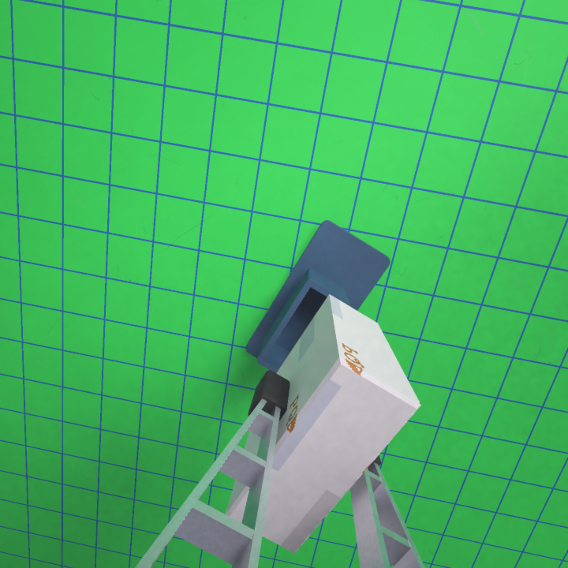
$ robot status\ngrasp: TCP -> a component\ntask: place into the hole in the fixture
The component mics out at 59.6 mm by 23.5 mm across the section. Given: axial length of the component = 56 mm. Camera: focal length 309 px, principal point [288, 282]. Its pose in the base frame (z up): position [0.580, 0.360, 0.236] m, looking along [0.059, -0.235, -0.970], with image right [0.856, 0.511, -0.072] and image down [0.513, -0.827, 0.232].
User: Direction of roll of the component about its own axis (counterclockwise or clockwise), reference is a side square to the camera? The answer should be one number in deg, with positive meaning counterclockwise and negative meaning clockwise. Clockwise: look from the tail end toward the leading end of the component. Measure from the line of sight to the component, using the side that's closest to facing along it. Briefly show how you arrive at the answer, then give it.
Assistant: Across its leading end, its midline runs from [293, 350] to [335, 374]
Square to the camera, that would run from [290, 362] to [339, 363]
So it's rolled about 32° clockwise
Final answer: -32
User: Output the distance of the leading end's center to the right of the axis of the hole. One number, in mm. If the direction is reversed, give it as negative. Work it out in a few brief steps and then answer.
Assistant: Leading end at [314, 362], hole at [302, 334]
Gap along the axis ≈ 66.6 mm
Pushed straight in, it lands at [313, 312]
Its miss has a component of 10.9 px right
Scale that way ≈ 1.54 px/mm
Offset = 10.9 / 1.54 = 7.1 mm
Final answer: 7.1
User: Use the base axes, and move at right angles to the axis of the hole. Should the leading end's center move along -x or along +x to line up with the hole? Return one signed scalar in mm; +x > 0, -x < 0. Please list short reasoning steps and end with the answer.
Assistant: Move right ≈ -7.1 mm, along [0.87, 0.50, 0.00]
Move to the far side ≈ 15.4 mm, along [0.50, -0.87, 0.00]
x: -7.1 × 0.87 + 15.4 × 0.5 = 1.5 mm
Final answer: 1.5
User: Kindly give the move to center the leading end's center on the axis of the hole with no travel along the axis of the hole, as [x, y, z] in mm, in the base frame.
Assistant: [1.6, -16.9, 0.0]
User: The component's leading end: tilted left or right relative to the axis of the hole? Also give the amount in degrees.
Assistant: 1° right
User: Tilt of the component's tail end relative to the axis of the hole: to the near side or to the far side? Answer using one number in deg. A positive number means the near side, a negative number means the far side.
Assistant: -1
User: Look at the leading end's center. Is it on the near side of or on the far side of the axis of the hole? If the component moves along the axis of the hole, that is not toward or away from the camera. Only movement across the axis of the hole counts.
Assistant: Near side
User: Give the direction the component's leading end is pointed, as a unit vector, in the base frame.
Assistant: [0.00, 0.01, -1.00]
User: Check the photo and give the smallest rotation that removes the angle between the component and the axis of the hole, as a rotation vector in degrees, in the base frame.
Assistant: [-1, 0, 0]
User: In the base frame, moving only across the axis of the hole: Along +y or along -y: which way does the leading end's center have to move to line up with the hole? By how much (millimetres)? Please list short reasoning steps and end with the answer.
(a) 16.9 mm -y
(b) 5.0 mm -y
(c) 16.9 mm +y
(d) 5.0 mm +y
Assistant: Move right ≈ -7.1 mm, along [0.87, 0.50, 0.00]
Move to the far side ≈ 15.4 mm, along [0.50, -0.87, 0.00]
y: -7.1 × 0.5 + 15.4 × -0.87 = -16.9 mm
Final answer: a
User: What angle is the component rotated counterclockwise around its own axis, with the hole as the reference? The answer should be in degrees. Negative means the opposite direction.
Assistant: 0
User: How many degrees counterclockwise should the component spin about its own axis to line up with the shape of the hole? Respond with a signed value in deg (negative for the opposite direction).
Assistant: 0
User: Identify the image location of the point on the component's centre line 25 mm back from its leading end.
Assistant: [315, 396]
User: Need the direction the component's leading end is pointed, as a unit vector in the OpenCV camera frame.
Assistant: [0.08, -0.24, 0.97]
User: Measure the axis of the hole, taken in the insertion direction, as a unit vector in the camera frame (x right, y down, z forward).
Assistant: [0.07, -0.23, 0.97]
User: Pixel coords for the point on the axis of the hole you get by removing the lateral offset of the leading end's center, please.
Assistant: [298, 393]
